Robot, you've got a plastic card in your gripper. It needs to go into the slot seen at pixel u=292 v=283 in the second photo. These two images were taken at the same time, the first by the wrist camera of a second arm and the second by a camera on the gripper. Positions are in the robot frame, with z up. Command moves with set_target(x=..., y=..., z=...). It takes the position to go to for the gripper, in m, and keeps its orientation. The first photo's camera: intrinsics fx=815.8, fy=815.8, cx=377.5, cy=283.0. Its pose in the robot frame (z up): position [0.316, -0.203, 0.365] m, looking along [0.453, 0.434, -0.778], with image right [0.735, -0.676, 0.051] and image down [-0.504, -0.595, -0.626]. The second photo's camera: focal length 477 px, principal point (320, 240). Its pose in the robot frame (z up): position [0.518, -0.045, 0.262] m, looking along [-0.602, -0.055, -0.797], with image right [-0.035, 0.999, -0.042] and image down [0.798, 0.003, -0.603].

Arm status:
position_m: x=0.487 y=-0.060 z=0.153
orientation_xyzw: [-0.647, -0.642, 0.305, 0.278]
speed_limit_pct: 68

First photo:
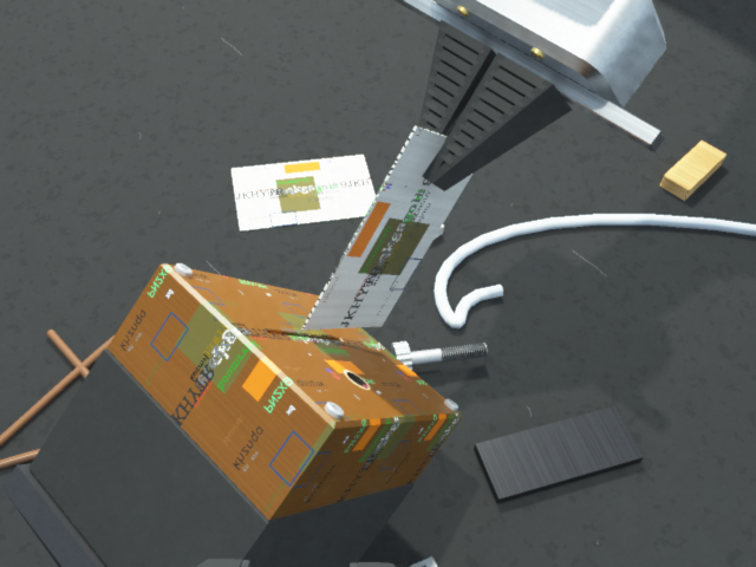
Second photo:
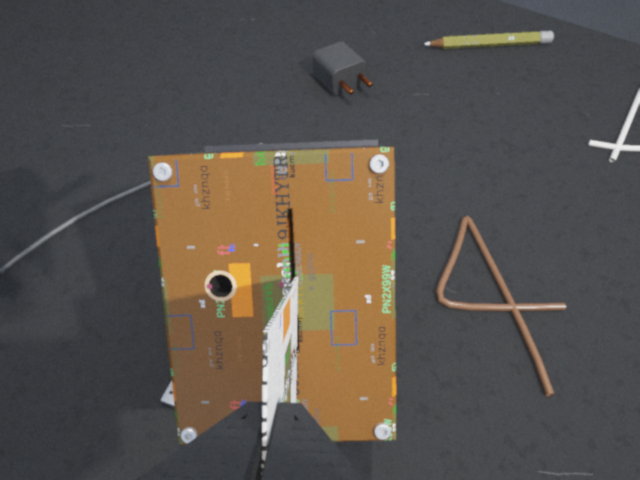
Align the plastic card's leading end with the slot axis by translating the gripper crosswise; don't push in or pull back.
set_target(x=0.471, y=-0.061, z=0.171)
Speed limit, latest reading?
68%
